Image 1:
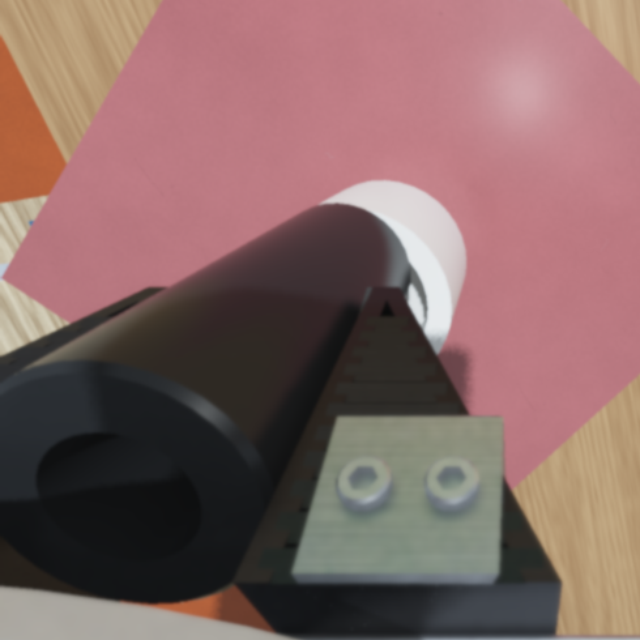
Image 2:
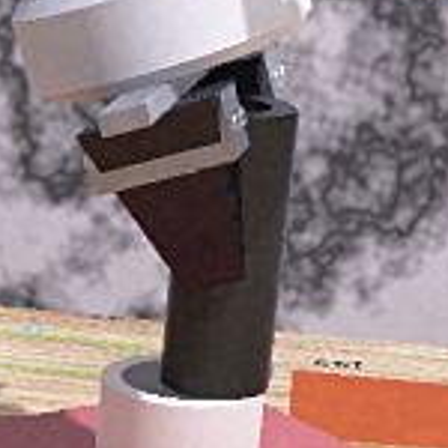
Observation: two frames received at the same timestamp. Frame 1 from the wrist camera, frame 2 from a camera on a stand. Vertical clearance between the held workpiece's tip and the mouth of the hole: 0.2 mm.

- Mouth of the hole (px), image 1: [352, 305]
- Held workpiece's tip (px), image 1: [343, 270]
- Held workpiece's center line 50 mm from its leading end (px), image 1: [241, 375]
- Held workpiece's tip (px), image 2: [213, 382]
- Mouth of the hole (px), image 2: [183, 379]
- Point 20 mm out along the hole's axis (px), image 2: [190, 309]
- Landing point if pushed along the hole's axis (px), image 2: [213, 382]
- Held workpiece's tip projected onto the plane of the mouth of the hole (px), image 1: [344, 269]
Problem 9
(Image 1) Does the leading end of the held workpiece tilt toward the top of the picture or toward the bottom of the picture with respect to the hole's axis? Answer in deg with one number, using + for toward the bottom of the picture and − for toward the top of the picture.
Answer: -0.3
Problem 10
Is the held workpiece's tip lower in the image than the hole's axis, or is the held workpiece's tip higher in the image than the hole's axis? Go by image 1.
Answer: Higher
